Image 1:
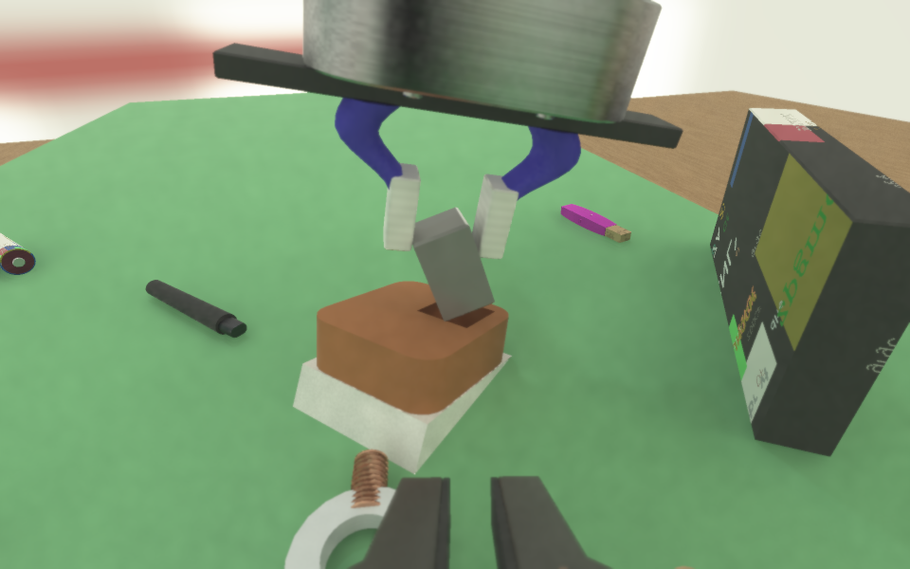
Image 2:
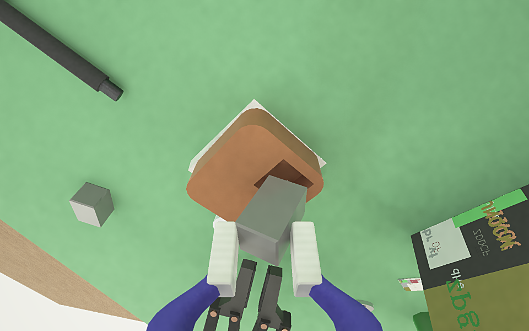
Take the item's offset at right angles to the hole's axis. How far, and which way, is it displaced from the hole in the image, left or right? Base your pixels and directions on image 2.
2 mm right
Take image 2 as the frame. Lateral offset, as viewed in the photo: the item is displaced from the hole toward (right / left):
Right
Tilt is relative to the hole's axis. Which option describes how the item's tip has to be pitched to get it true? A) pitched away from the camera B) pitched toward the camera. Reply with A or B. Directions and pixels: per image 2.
A
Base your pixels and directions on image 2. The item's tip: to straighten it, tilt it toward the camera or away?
Away, by 5°.
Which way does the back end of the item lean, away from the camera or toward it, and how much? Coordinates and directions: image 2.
Away from the camera, 5 degrees.
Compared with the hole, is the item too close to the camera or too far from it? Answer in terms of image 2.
Too far
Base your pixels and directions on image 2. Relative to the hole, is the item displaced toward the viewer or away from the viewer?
Away from the viewer
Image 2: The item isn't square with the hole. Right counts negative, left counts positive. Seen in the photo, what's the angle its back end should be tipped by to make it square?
-26°
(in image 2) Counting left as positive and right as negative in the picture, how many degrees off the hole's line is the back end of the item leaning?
26°
